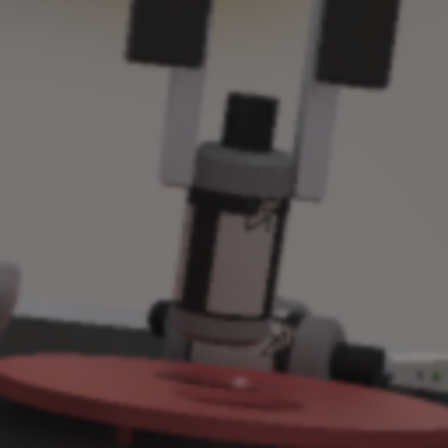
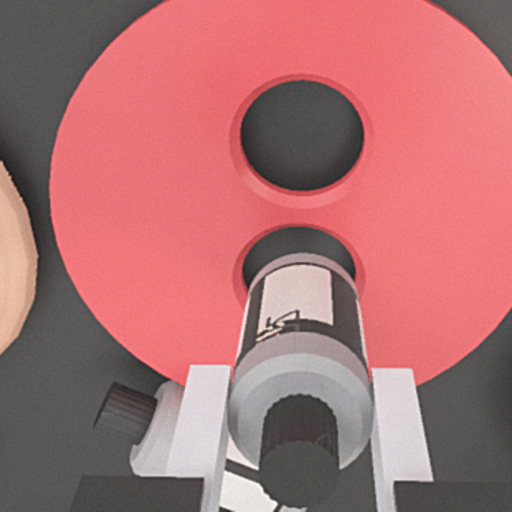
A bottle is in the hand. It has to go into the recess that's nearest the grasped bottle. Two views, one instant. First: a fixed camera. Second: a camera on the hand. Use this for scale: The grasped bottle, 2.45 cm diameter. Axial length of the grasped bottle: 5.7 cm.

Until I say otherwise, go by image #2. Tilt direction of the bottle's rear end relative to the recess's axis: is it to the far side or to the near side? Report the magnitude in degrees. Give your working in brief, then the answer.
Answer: Leading end at (303, 300)
50 mm back along its center line: (299, 445)
If it were straight, that would be at (299, 481)
The difference has a component of 33.7 px to the near side
At about 4.62 px/mm, that's 33.7 / 4.62 = 7.3 mm
Its rear end leans asin(7.3 / 50) = 8° that way, so its leading end points to the far side
Answer: Near side, 8°
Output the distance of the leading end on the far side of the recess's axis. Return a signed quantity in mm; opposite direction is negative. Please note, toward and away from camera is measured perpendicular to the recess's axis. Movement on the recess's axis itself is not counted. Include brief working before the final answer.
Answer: Image #2: leading end at (303, 300), recess at (298, 281)
Image #1: leading end at (218, 335), recess at (216, 381)
Let g be the gap along the axis, d the offset away from image #2's camera, and s the offset to the right in image #2
s ≈ 1.1 mm
In image #2 it looks 4.3 mm out along the axis: 0.55 g + 0.83 d = 4.3
In image #1 it looks 10.8 mm out along the axis: 0.99 g + 0.1 d - 0.02 s = 10.8
Solving: g = 11.2 mm, d = -2.2 mm
Answer: -2.2
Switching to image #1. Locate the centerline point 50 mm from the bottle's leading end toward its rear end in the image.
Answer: (249, 126)
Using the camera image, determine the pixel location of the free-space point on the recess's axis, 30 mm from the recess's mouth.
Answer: (231, 257)
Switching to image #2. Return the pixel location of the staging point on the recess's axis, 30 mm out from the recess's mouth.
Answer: (296, 365)
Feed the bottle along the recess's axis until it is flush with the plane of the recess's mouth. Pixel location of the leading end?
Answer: (303, 273)
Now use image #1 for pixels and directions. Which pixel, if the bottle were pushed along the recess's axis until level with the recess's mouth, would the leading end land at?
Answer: (213, 381)
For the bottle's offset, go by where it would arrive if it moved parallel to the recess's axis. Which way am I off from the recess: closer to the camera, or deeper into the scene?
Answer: Closer to the camera.
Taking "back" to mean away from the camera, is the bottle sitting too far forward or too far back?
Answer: too far forward
